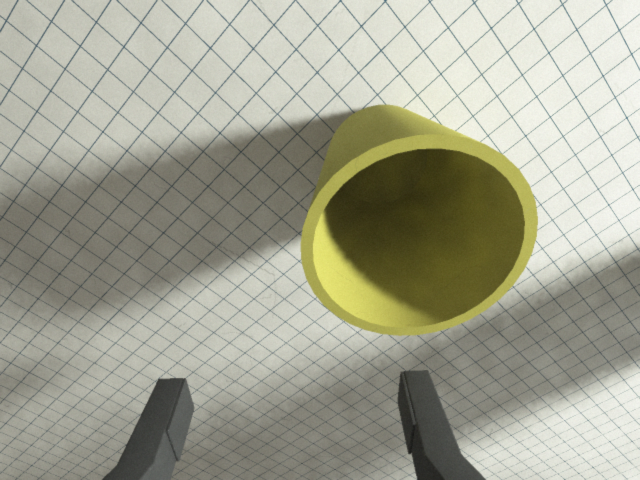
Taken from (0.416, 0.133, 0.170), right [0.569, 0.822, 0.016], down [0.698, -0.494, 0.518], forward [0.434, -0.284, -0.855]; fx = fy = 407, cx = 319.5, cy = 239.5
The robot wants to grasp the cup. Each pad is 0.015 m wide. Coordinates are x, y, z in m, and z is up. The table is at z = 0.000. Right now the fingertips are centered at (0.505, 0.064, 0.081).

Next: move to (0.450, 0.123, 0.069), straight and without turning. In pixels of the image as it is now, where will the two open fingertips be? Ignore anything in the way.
(222, 152) and (491, 143)

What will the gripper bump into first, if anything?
The cup
